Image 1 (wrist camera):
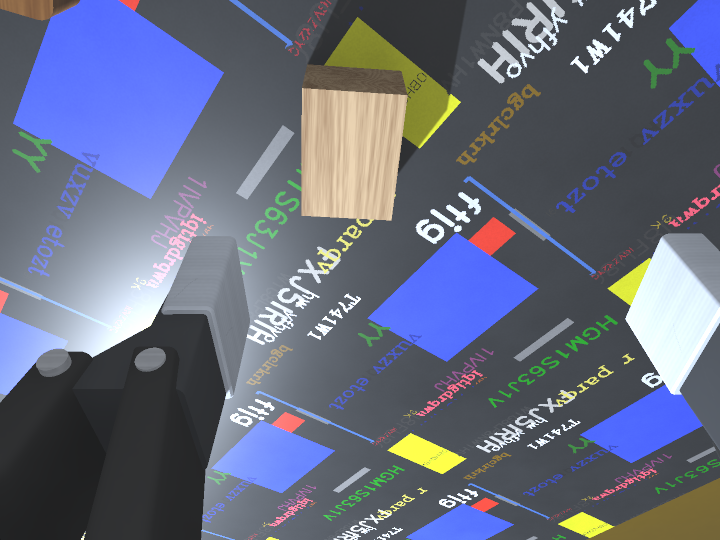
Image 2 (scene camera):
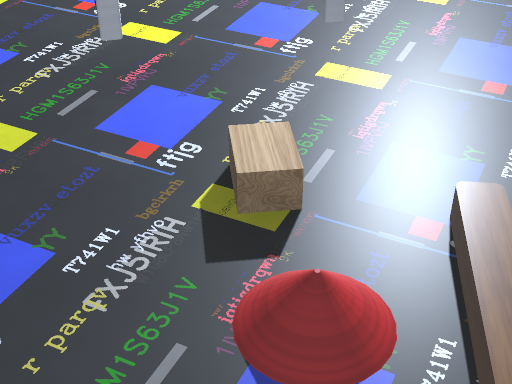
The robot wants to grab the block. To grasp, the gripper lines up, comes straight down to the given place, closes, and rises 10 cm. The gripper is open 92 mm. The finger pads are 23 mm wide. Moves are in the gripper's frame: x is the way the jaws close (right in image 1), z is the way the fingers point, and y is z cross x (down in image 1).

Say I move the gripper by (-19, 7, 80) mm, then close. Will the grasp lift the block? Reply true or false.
true

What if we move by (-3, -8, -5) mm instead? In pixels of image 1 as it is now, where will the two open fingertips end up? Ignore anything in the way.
(220, 265) and (650, 263)

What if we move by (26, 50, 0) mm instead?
(355, 414) and (669, 411)

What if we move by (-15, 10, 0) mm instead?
(188, 315) and (566, 312)

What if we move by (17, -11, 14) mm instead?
(319, 208) and (703, 206)
